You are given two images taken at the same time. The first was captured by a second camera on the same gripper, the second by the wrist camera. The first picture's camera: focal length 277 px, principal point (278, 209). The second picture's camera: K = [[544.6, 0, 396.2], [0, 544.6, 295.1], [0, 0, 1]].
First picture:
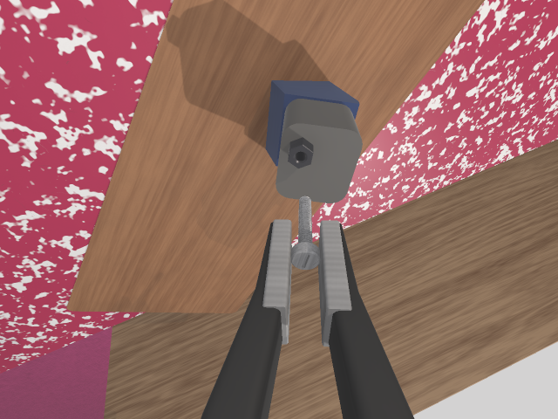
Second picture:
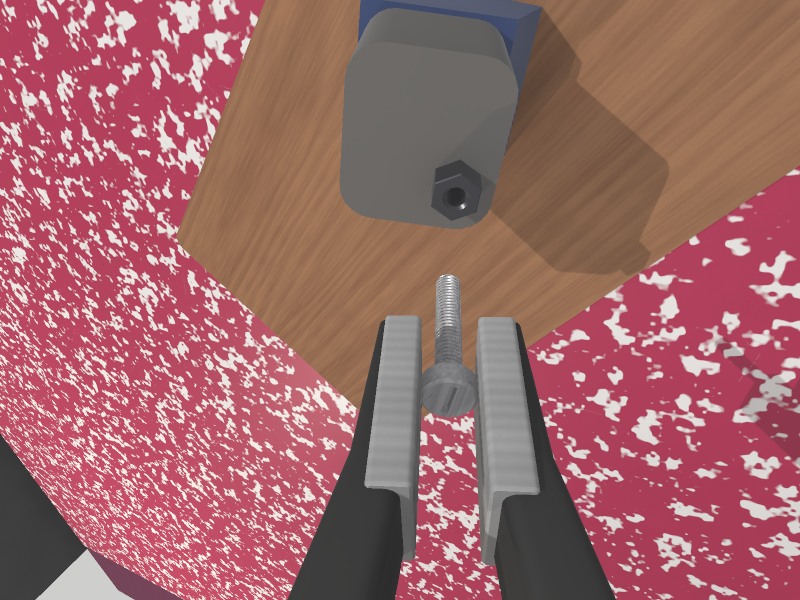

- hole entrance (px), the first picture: (300, 157)
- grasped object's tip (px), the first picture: (305, 200)
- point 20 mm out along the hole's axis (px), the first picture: (300, 175)
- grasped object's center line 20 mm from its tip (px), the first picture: (305, 229)
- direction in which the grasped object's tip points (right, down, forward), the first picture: [0.07, -0.64, 0.77]
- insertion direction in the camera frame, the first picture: [0.07, -0.64, 0.77]
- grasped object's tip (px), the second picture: (448, 283)
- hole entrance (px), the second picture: (456, 198)
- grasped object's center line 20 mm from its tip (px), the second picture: (448, 338)
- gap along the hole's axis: 43.1 mm
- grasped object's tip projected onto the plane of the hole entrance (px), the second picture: (447, 199)
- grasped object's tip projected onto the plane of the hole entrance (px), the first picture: (304, 156)
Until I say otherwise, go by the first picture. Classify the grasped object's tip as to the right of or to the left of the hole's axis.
right
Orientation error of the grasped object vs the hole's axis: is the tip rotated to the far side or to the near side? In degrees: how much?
0 deg
